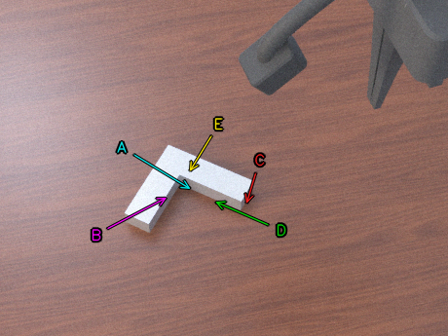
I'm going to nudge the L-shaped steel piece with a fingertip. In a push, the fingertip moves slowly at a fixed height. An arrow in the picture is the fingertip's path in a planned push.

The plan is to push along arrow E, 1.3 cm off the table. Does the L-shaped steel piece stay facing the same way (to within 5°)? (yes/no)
yes
